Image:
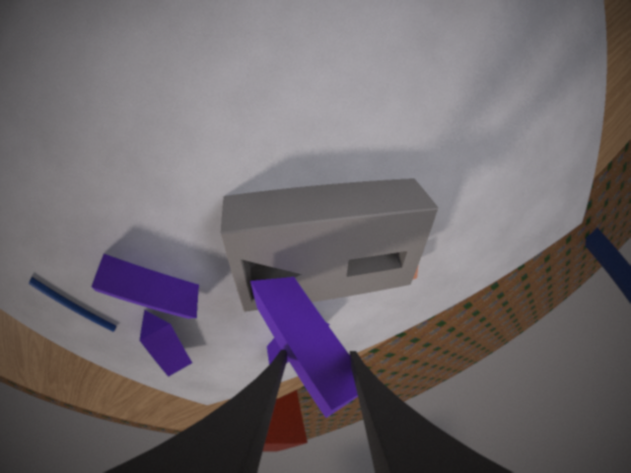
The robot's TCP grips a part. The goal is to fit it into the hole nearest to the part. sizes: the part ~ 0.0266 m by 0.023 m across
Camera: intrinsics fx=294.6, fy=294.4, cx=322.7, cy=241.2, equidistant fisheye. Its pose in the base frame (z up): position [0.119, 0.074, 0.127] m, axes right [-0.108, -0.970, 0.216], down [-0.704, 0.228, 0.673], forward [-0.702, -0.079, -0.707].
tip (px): (267, 289)
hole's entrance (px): (265, 280)
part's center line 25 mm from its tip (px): (292, 329)
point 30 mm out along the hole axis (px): (272, 330)
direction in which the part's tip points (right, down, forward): [-0.54, -0.66, 0.52]
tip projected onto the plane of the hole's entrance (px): (266, 280)
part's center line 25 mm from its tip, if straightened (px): (273, 332)
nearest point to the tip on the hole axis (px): (266, 288)
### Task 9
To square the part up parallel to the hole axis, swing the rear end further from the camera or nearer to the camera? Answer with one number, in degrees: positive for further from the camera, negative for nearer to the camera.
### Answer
-5.9
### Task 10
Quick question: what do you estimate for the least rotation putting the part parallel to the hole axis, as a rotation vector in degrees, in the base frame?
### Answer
[-20, 9, 0]
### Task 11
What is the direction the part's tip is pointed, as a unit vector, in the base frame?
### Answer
[0.16, 0.34, -0.93]
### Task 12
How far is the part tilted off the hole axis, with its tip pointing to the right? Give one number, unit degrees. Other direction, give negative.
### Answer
-21.1
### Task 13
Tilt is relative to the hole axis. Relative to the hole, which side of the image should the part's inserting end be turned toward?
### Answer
Right
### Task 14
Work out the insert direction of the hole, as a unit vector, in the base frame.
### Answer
[0.00, 0.00, -1.00]
